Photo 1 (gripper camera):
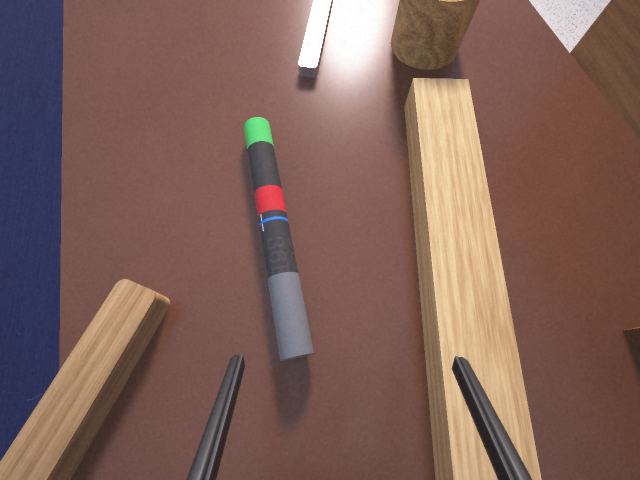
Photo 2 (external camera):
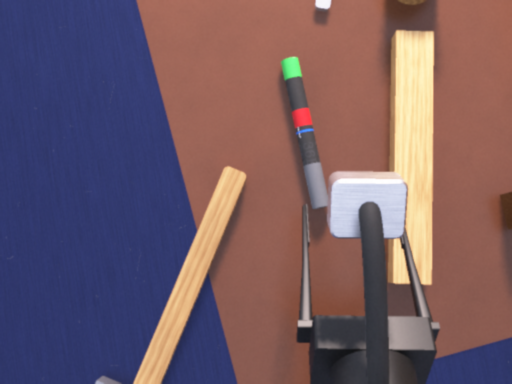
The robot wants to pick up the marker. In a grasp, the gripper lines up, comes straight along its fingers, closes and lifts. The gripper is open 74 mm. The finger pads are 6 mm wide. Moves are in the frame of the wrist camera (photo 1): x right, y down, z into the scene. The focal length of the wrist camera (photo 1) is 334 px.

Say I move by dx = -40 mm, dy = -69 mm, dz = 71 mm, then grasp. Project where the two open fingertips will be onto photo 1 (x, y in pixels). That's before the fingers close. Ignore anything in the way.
(201, 192) and (331, 193)

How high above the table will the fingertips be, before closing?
10 mm

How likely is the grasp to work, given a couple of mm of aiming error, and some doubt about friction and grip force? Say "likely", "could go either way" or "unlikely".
likely
